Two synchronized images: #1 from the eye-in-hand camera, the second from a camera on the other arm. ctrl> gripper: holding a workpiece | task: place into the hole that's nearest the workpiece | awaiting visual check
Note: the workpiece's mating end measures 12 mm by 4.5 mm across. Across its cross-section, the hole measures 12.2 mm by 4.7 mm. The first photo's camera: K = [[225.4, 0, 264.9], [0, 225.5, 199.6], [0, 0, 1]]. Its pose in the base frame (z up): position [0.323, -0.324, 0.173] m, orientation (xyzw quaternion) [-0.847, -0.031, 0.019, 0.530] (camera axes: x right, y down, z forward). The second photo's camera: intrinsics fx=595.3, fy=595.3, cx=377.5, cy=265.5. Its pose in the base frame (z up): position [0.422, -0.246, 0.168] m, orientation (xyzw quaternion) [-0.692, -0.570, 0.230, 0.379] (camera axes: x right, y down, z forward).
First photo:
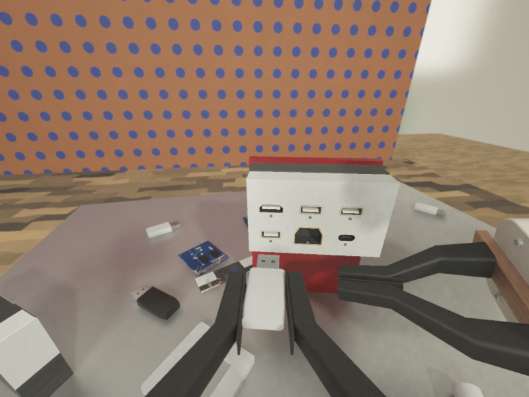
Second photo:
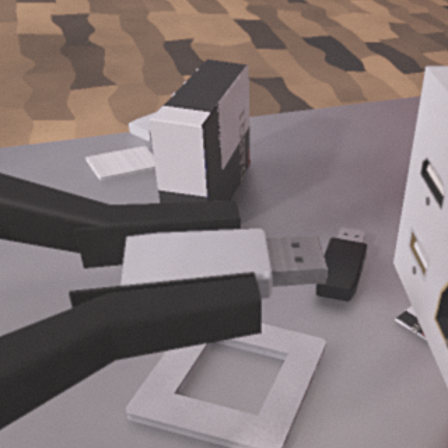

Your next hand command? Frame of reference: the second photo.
It's lined up and straight, so slide it straight in.
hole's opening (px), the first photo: (270, 234)
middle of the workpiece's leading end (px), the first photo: (268, 257)
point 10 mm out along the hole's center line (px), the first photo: (270, 243)
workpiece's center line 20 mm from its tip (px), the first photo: (266, 284)
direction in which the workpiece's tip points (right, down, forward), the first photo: [0.07, -0.44, 0.90]
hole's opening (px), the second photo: (418, 253)
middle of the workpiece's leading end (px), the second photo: (322, 259)
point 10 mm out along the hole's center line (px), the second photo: (377, 255)
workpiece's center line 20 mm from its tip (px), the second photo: (230, 264)
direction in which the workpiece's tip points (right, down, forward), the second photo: [0.96, -0.06, 0.26]
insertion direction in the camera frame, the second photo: [0.96, -0.06, 0.26]
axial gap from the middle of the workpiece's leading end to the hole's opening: 23 mm
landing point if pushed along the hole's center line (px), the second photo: (418, 253)
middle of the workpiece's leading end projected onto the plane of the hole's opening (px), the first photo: (270, 234)
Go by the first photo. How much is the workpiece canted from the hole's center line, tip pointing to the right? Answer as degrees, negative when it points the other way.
0
